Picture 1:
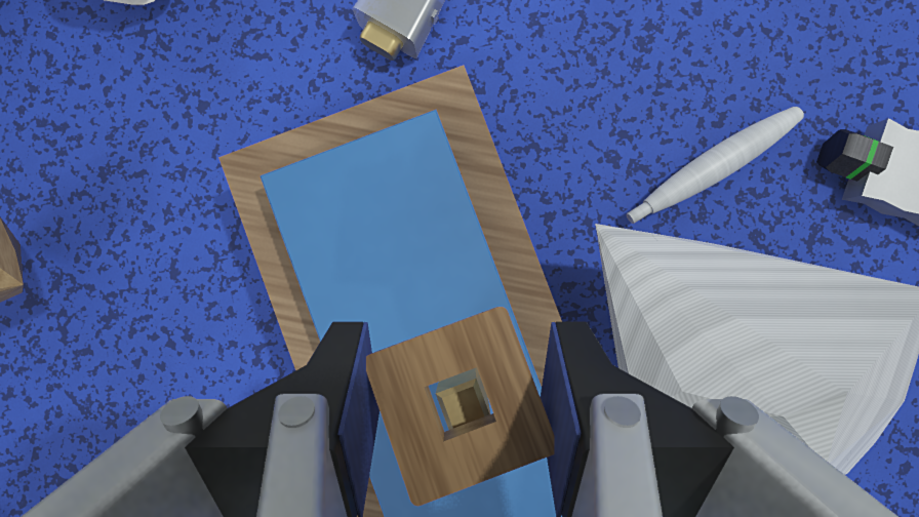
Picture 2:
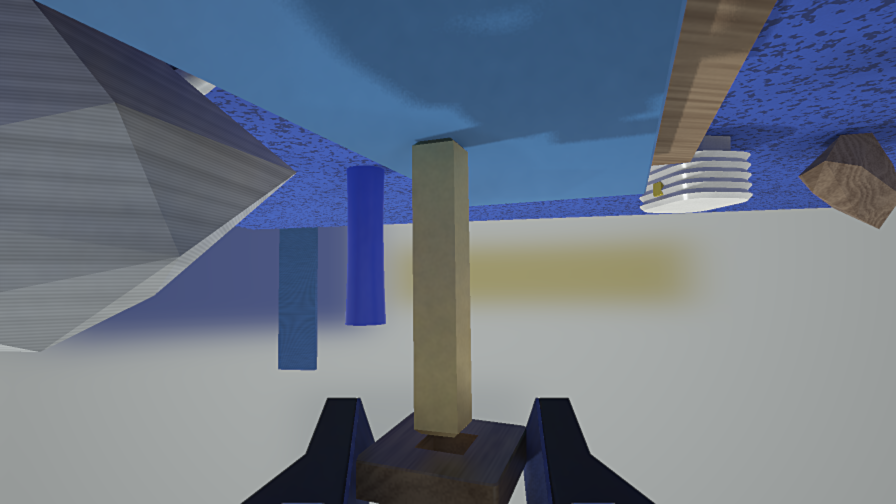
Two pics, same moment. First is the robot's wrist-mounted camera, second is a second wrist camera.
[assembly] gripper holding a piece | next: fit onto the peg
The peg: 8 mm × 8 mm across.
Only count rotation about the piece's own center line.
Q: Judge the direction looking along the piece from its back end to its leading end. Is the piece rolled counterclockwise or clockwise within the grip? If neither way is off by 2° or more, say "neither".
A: Counterclockwise
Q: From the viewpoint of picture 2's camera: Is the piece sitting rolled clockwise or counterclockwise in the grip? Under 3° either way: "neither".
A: Clockwise
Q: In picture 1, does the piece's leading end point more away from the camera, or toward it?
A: Away
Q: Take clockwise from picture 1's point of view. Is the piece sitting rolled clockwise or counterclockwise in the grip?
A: Counterclockwise
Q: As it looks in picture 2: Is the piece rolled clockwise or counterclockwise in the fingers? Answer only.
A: Clockwise
